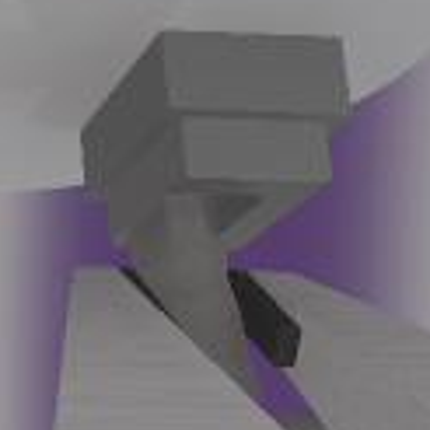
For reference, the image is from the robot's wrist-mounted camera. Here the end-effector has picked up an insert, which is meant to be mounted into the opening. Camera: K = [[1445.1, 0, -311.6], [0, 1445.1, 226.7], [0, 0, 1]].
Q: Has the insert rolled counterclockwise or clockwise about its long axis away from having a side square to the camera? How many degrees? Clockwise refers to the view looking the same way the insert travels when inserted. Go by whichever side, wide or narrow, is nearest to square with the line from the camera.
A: 23° clockwise
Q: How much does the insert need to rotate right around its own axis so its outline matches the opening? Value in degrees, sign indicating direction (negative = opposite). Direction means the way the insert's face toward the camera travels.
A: 1
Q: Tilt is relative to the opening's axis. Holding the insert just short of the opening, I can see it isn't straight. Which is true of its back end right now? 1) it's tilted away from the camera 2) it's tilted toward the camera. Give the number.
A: 1
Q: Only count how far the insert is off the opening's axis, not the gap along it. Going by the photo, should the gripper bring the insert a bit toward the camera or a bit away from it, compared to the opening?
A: A bit away from the camera, 7 mm.
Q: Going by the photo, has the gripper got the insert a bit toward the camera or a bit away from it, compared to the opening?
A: A bit toward the camera, 7 mm.
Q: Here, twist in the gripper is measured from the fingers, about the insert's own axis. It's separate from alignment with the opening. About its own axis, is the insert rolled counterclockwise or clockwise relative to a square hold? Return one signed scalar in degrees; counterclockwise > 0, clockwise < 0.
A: 0
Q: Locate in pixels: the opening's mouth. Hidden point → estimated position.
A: (214,216)
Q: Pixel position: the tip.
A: (160,212)
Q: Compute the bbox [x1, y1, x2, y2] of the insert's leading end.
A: [124, 191, 199, 232]
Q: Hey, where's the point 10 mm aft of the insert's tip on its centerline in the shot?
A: (182,301)
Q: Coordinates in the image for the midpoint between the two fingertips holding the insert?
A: (175,285)
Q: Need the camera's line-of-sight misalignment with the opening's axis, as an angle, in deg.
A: 71
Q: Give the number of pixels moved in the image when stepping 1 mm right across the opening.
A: 9.6
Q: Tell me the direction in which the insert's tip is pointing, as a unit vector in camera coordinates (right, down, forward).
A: [-0.12, -0.94, 0.32]
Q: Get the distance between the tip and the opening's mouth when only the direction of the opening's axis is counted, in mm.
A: 1
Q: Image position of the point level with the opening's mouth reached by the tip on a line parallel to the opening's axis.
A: (159,201)
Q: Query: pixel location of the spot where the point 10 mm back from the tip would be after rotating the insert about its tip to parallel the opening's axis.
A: (169,301)
